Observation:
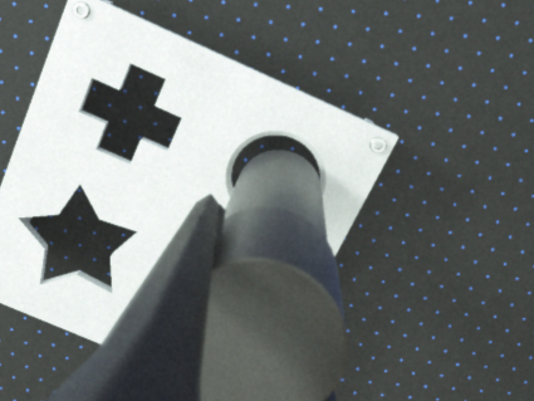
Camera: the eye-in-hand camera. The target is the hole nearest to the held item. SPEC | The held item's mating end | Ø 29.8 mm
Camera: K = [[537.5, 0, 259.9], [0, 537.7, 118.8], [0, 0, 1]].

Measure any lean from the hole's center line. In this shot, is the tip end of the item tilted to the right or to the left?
It's tilted to the right.

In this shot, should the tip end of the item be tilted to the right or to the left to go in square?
It should be tilted to the left.

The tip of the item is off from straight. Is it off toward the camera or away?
away

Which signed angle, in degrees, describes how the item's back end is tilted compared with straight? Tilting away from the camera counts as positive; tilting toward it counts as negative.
-4°

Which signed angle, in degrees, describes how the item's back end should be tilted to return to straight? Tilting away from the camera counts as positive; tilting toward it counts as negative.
+4°

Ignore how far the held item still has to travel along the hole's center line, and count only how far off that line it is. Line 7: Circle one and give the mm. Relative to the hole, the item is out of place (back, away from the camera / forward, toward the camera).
Back, away from the camera, 2.3 mm

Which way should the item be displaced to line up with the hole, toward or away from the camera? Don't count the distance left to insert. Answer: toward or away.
toward

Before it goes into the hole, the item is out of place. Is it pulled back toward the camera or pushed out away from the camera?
Pushed out

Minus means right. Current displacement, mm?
-1.2 mm
